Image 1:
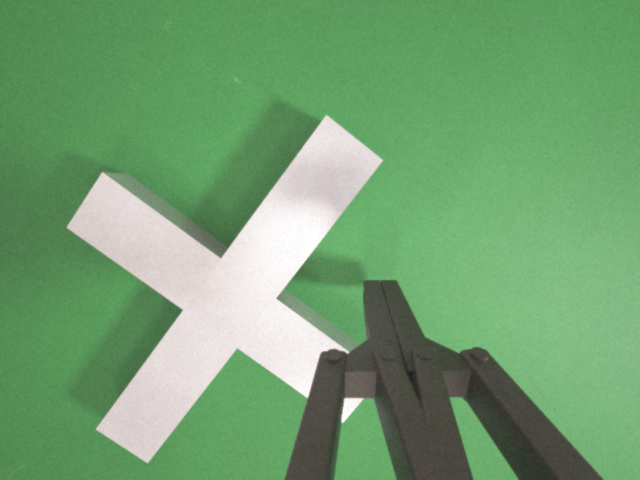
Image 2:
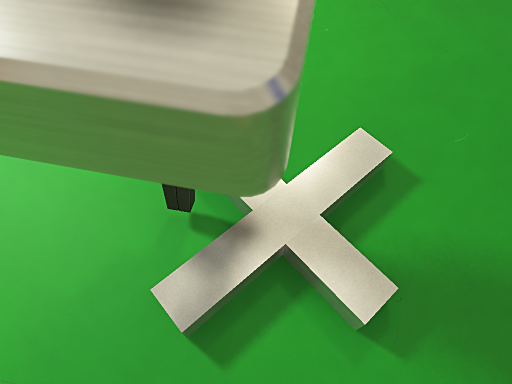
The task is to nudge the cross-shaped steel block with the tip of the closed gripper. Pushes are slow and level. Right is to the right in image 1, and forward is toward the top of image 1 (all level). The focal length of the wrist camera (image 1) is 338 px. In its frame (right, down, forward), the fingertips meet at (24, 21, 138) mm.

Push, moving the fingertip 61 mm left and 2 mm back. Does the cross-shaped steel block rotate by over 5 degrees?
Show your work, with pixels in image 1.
The push goes from (379, 290) to (231, 294).
In image 1, it goes mostly left.
The center of mass is at (234, 297).
The push's line passes through the center of mass.
Pushing left, through the center of mass, slides it with almost no turn.
Answer: No
